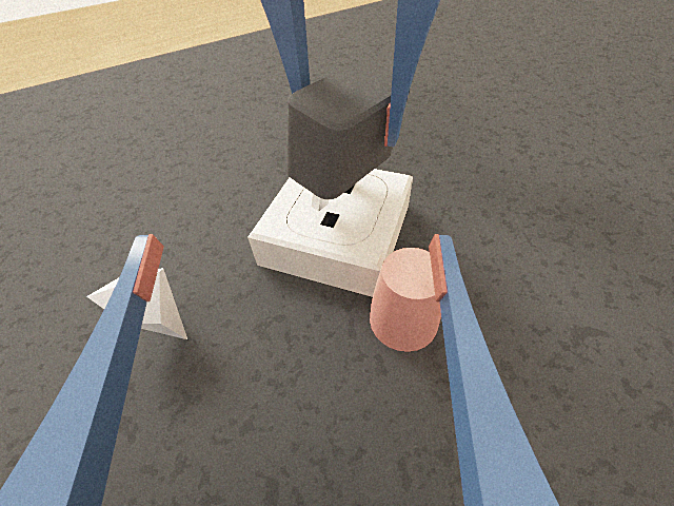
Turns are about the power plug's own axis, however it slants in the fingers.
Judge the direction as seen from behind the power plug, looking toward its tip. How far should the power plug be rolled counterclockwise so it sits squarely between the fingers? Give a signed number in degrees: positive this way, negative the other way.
+19.4
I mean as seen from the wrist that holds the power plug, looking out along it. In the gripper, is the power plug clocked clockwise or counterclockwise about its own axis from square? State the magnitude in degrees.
Clockwise, 19.4°
